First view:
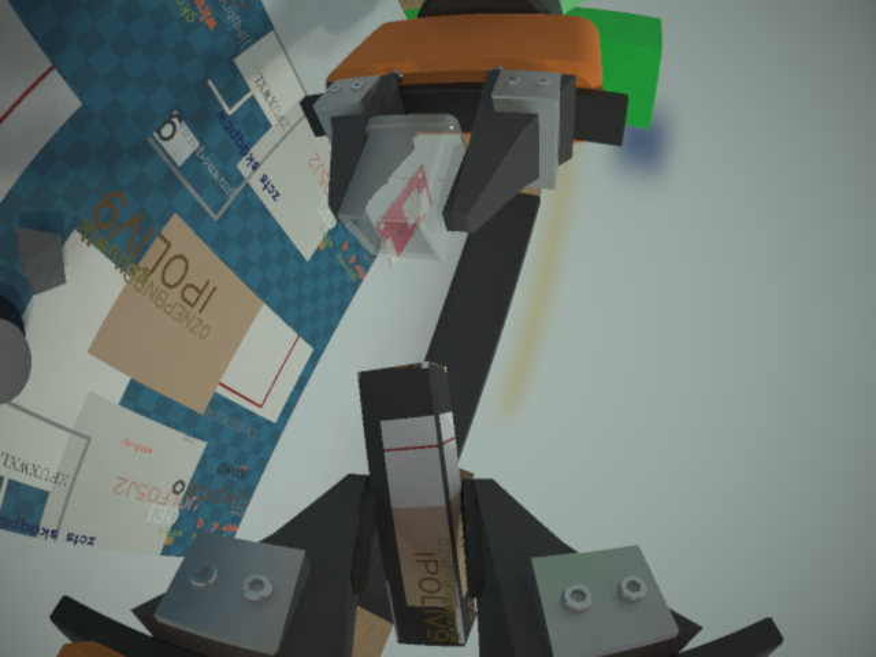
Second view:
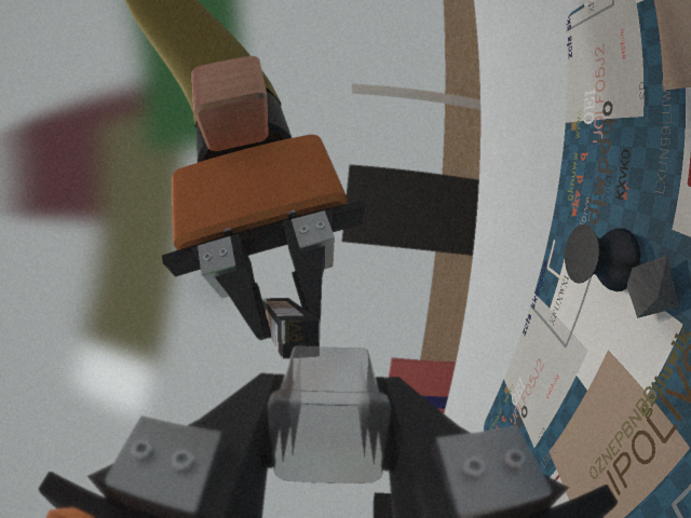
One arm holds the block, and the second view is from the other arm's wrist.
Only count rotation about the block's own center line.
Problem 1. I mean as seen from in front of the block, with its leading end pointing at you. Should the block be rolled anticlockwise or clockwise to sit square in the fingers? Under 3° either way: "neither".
Anticlockwise
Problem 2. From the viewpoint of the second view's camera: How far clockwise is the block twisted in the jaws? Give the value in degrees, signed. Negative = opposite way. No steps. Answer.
17.2
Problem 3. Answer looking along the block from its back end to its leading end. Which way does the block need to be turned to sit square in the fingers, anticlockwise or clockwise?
Clockwise
